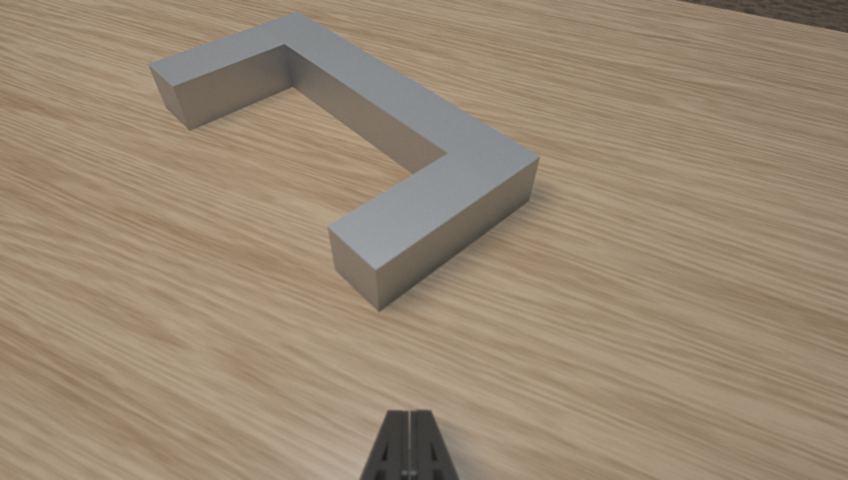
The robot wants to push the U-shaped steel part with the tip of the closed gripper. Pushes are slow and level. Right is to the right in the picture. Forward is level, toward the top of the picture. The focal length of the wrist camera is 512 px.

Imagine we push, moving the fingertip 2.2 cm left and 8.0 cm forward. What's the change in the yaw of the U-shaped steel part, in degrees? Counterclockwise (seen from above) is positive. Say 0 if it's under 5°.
0
